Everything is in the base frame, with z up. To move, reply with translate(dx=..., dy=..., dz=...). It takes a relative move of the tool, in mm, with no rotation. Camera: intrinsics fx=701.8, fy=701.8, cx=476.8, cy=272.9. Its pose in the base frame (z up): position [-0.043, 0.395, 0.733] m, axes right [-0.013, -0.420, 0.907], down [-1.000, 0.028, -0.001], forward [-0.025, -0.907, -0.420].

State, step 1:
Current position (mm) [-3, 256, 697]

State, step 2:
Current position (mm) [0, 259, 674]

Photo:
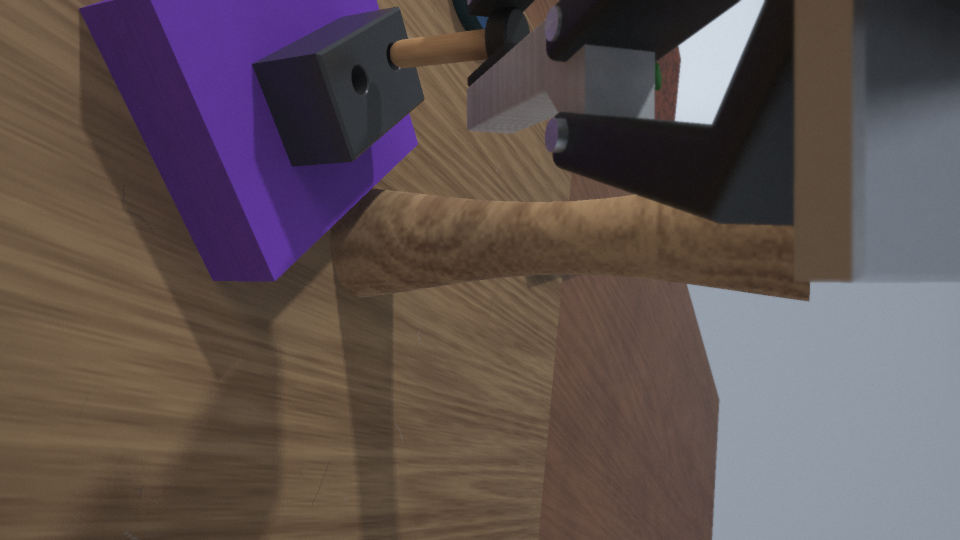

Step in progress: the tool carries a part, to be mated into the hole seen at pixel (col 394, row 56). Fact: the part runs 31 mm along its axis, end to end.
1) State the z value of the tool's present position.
674 mm

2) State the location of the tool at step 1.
[-3, 256, 697]

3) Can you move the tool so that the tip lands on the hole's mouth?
translate(dx=3, dy=-9, dz=-5)
